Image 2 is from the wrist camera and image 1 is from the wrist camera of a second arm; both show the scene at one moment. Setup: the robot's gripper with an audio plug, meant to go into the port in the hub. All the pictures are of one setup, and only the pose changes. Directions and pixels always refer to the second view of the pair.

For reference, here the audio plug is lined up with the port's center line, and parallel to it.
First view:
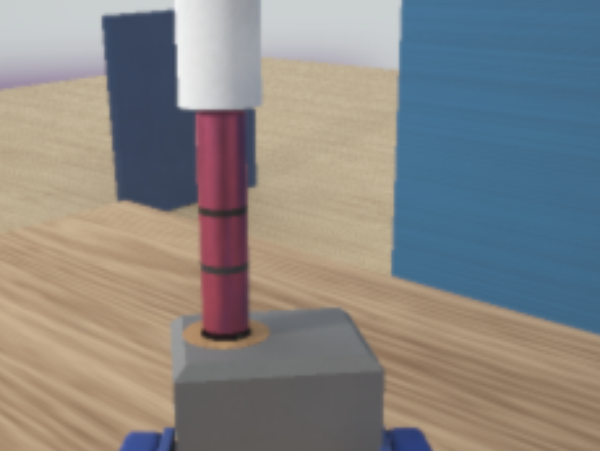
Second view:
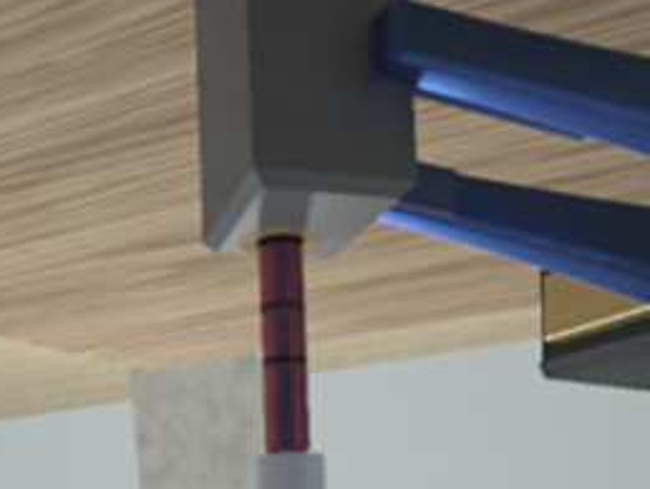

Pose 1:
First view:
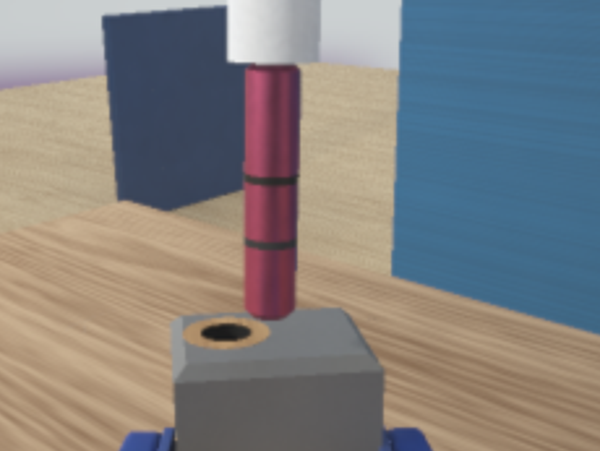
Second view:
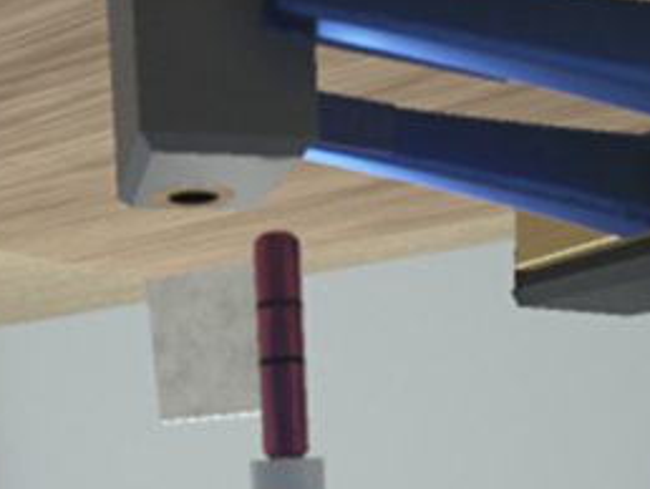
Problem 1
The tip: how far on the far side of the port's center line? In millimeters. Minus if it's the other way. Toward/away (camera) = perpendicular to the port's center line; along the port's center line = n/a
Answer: -2.1
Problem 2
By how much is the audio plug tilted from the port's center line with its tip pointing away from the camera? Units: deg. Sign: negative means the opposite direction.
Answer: 1.3

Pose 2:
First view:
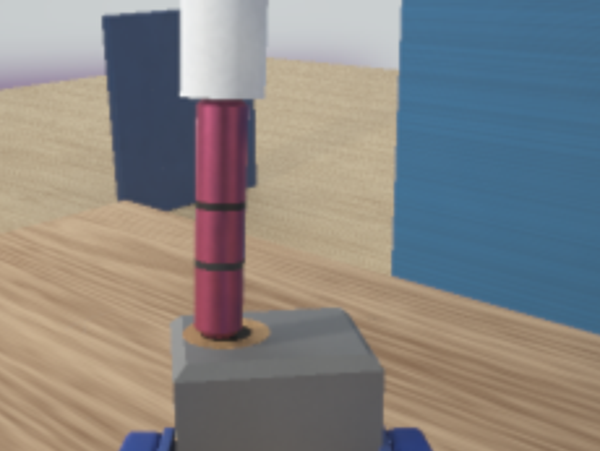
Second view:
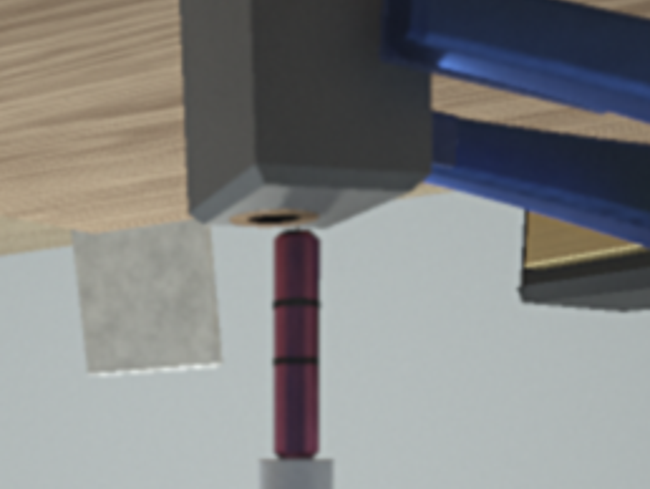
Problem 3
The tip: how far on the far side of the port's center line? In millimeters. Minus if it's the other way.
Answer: 2.6
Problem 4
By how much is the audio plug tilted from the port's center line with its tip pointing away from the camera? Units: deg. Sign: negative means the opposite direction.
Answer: 3.7

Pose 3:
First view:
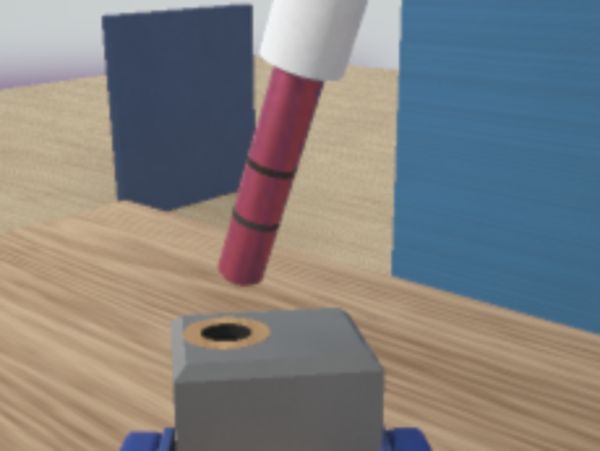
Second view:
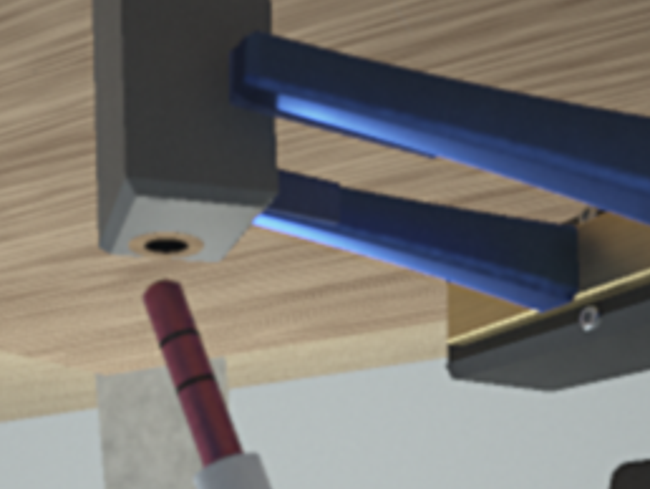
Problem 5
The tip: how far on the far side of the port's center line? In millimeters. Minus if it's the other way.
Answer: -2.3
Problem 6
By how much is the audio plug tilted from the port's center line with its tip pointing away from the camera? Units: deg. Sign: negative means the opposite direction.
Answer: 11.0

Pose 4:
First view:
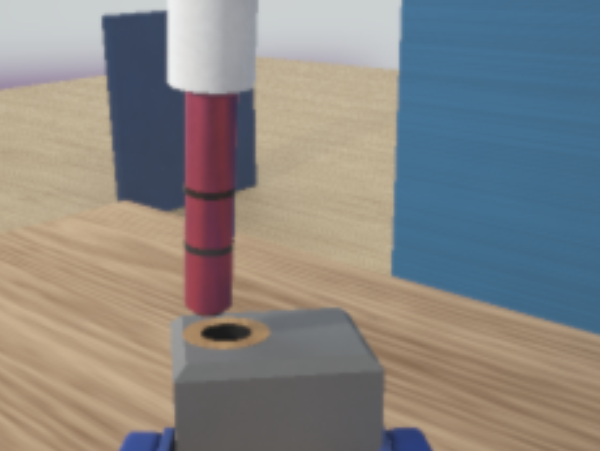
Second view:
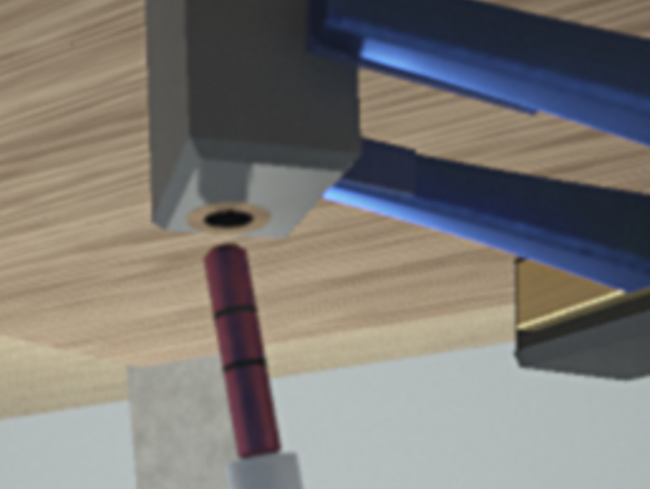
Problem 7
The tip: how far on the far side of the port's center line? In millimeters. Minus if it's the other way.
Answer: 2.2
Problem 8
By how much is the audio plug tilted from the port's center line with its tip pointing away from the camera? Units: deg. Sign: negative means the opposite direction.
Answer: 0.0

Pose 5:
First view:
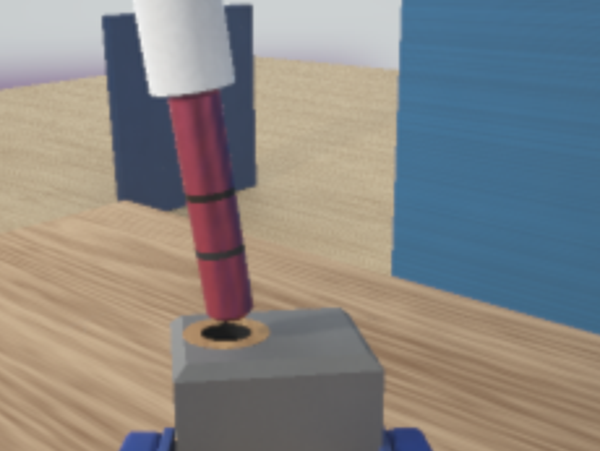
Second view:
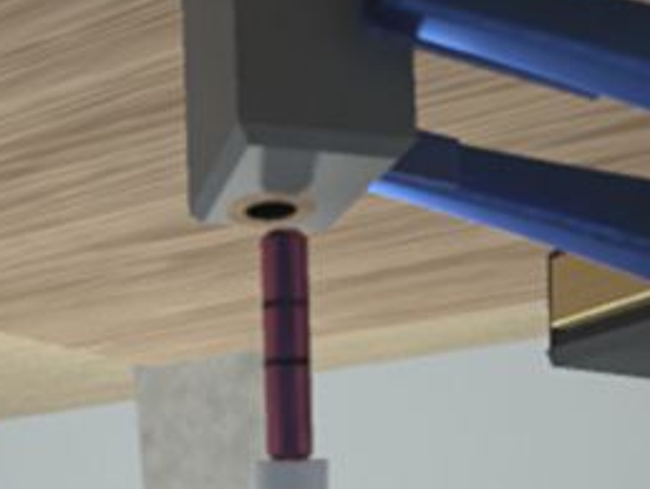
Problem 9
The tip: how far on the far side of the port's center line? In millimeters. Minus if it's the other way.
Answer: -0.1
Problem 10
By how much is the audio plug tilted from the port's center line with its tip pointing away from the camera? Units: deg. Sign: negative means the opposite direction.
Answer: -8.0
